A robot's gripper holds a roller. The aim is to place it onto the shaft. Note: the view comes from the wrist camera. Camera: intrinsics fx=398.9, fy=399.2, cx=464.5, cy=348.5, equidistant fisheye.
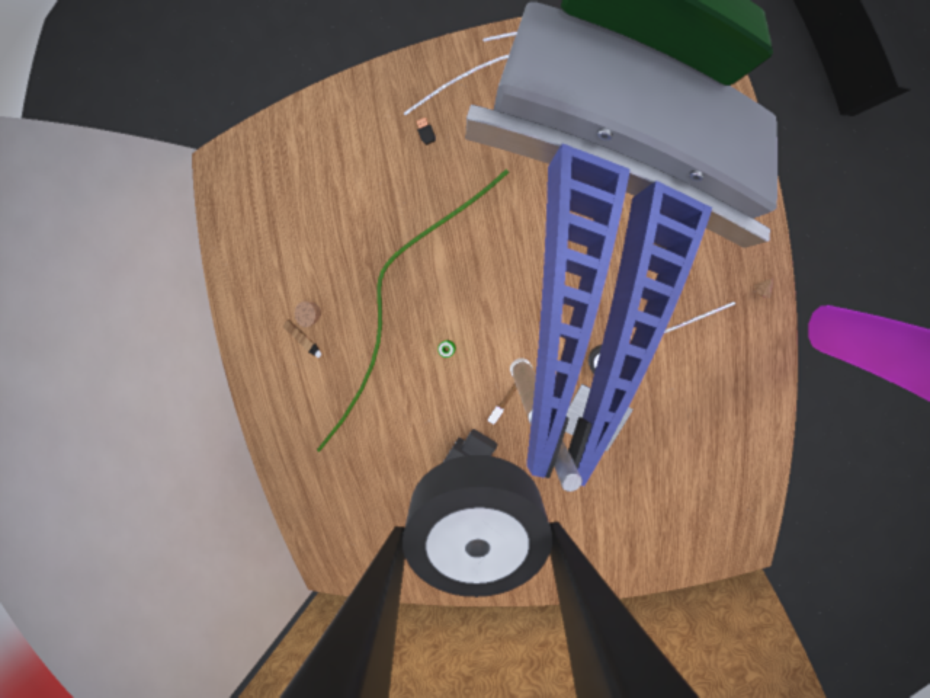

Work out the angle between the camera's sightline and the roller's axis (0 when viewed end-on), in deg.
36

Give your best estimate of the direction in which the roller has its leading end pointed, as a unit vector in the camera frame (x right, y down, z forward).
[0.00, -0.21, 0.98]

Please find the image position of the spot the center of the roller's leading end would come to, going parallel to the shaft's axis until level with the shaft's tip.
(475, 505)

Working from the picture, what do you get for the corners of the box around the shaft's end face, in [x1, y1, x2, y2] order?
[561, 474, 582, 492]

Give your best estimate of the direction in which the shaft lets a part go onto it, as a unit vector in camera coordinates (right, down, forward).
[0.00, -0.25, 0.97]

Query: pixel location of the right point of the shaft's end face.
(582, 480)

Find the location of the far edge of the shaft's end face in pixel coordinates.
(573, 491)

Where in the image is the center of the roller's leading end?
(476, 510)

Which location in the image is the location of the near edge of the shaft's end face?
(570, 475)

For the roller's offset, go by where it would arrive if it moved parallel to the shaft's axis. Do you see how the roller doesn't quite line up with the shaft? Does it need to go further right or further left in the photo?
It needs to go further right.

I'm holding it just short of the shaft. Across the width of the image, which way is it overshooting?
To the left.

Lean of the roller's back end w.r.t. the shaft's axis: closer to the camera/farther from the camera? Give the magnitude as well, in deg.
2° closer

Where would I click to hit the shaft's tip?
(572, 483)
